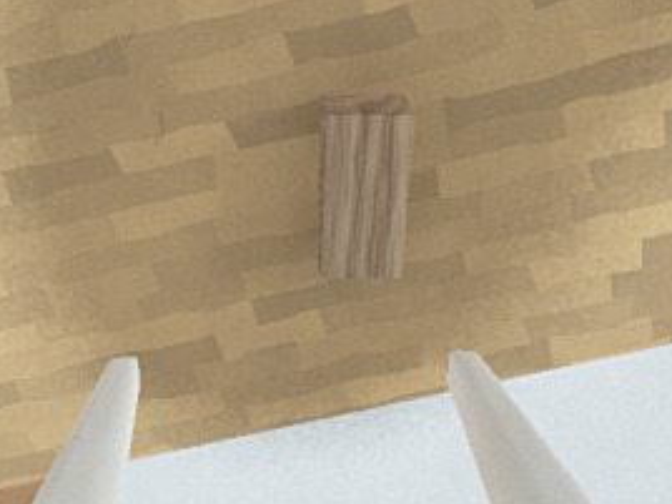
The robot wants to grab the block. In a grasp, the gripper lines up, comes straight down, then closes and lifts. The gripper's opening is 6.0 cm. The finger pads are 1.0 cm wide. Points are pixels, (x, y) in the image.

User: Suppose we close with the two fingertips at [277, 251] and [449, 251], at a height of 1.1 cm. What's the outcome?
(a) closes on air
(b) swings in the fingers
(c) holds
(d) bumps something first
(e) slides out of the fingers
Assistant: c
